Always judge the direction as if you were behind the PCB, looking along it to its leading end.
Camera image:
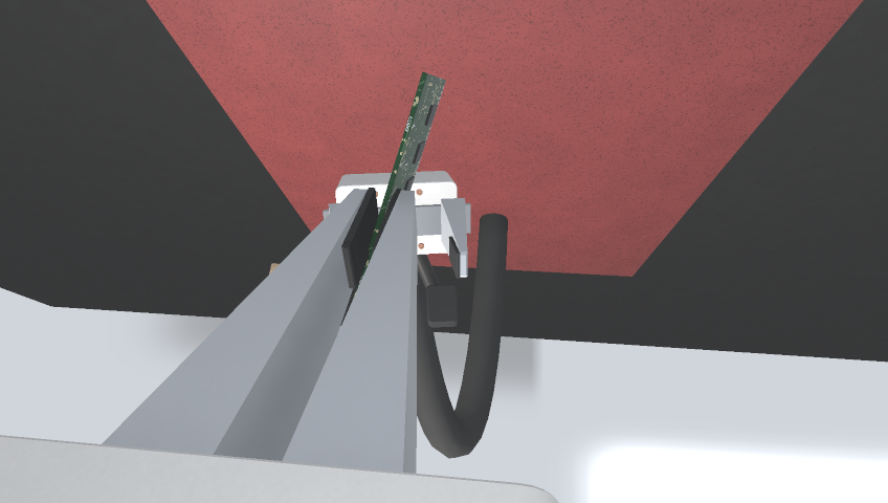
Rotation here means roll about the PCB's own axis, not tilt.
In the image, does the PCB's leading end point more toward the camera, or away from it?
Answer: away

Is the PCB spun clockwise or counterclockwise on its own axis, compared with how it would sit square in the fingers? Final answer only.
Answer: clockwise

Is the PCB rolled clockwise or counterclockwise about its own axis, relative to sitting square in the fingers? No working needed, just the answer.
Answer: clockwise
